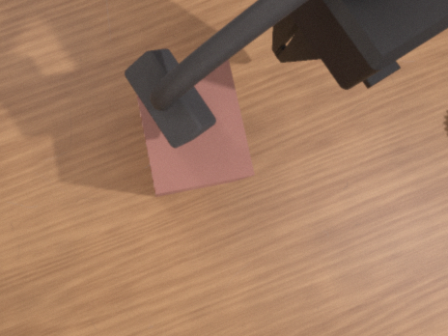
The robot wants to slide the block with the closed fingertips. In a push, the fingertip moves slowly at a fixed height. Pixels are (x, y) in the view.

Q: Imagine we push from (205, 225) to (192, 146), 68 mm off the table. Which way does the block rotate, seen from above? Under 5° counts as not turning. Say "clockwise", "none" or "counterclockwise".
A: none

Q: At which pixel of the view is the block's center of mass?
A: (188, 133)
